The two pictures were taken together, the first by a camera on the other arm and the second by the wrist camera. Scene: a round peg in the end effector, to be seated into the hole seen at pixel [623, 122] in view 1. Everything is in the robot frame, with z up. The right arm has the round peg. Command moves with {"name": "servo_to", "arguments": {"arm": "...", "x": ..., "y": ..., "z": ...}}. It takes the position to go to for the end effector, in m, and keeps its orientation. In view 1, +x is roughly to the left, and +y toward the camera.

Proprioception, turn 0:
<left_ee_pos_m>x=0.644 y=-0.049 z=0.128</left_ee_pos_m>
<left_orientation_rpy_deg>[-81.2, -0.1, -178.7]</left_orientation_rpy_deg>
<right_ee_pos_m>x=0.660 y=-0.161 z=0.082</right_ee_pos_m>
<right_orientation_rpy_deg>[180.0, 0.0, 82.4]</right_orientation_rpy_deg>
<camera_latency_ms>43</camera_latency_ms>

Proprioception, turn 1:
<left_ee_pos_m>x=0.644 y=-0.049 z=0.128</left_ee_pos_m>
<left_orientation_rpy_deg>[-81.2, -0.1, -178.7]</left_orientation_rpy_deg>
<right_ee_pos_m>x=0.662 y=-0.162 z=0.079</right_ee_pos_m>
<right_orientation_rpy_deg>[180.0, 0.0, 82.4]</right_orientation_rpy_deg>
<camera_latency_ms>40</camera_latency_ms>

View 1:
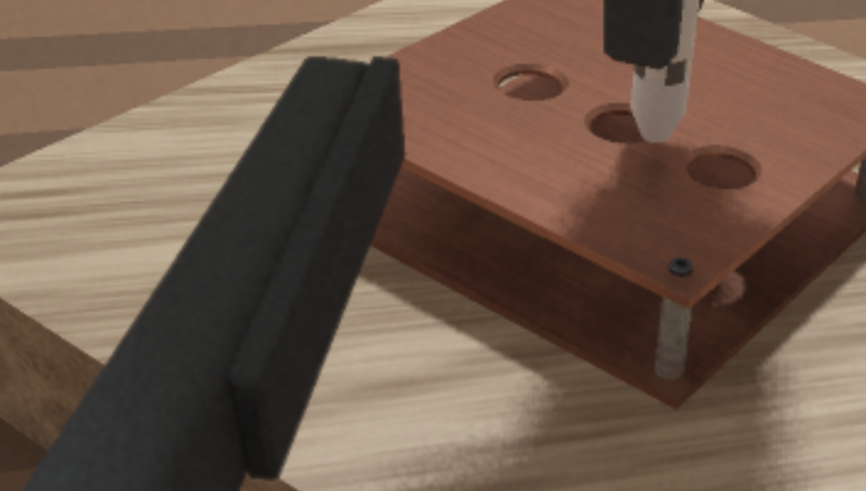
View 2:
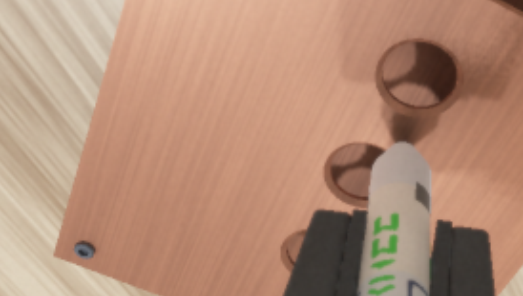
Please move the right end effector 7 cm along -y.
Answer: {"name": "servo_to", "arguments": {"arm": "right", "x": 0.662, "y": -0.232, "z": 0.079}}
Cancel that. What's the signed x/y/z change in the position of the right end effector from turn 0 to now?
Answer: x=0.002 y=-0.001 z=-0.003
